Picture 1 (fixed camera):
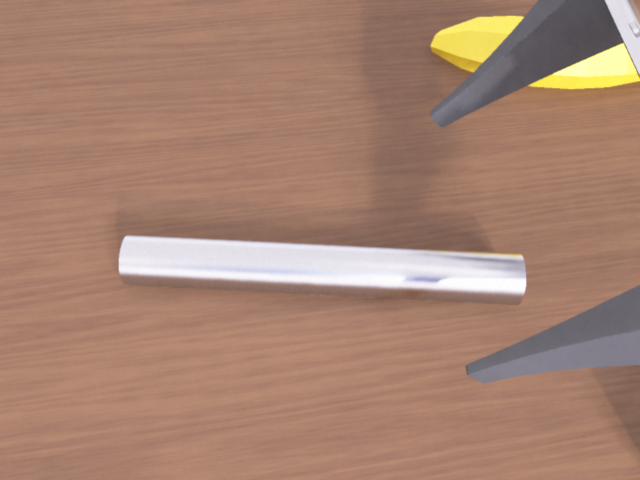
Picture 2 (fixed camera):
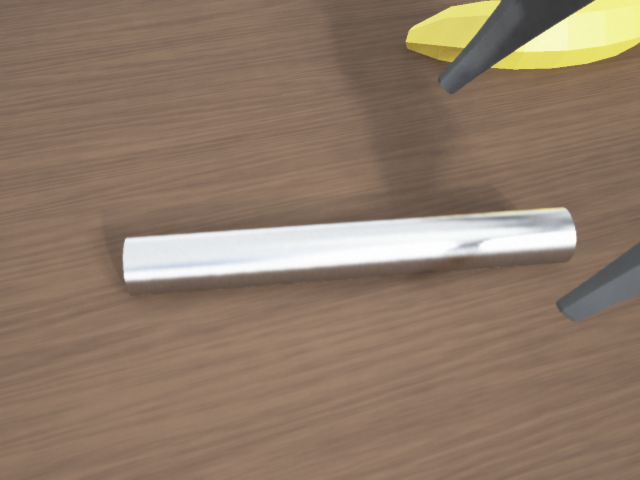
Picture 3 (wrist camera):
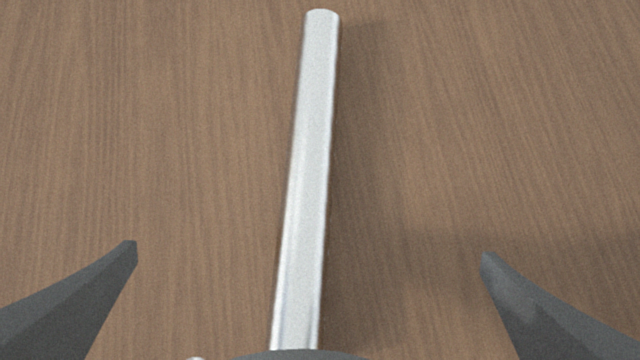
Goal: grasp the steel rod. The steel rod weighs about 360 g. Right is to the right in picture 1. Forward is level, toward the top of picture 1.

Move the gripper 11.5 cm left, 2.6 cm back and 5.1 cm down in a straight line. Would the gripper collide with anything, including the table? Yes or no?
Yes
